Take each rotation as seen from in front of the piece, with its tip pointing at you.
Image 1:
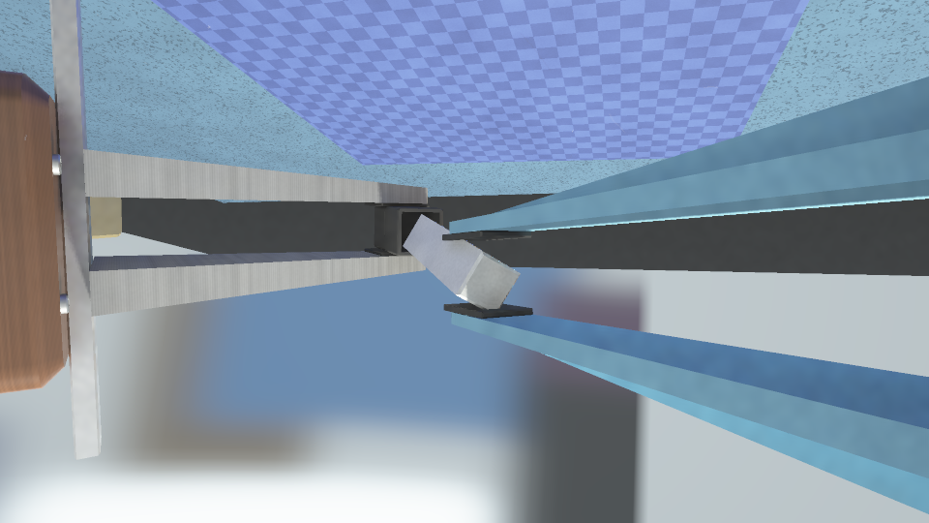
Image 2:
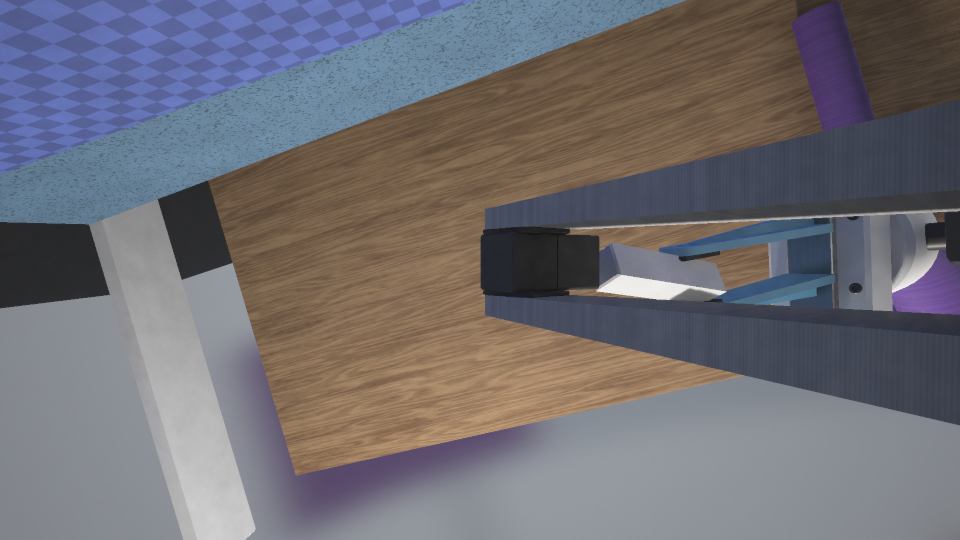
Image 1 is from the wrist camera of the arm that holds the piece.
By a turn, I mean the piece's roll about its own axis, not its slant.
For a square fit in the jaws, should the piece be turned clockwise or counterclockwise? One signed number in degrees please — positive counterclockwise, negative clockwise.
-29

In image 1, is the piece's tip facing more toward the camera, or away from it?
Away

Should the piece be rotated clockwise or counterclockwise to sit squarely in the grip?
Clockwise
